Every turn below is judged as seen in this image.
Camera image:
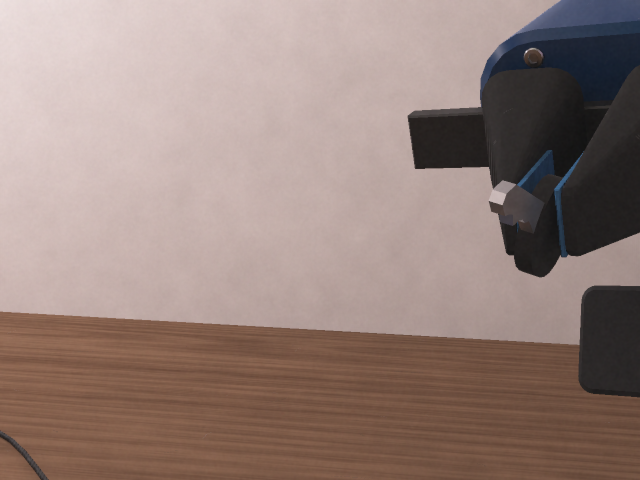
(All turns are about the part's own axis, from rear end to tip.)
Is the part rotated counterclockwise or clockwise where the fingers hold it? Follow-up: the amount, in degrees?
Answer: 17 deg clockwise
